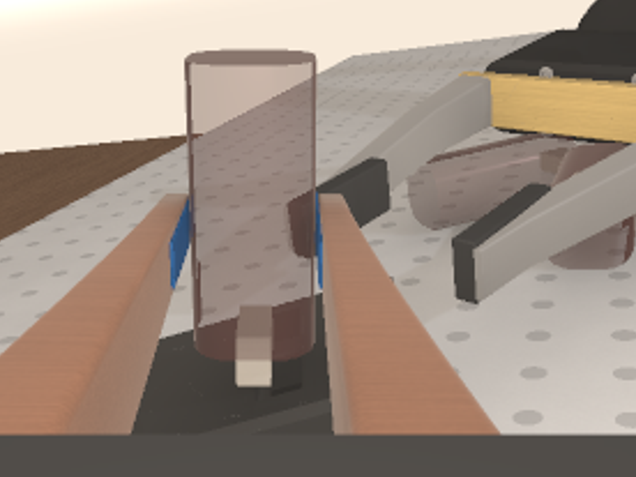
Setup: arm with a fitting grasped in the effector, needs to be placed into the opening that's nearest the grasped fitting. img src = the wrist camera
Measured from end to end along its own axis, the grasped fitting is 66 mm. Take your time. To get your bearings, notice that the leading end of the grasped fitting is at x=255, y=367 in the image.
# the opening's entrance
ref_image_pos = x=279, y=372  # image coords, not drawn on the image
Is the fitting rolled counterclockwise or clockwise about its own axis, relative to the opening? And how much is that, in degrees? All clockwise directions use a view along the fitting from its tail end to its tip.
0°

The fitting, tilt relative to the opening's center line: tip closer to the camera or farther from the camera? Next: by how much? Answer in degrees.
5° farther

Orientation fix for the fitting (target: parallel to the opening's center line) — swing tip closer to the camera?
Yes

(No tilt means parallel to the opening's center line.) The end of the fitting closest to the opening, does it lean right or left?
It leans left.

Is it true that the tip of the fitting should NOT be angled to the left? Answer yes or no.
yes

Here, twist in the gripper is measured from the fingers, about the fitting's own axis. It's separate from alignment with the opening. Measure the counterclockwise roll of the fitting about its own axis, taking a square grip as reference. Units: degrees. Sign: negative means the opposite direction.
0

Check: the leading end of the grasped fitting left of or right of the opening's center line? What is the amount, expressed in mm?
4.6 mm left
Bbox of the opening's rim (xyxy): [257, 348, 300, 399]
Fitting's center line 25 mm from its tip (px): x=254, y=257
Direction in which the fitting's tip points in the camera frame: [0.00, 0.96, 0.29]
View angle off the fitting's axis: 63°
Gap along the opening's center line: 2.6 mm
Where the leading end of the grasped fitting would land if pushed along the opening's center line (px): x=259, y=378
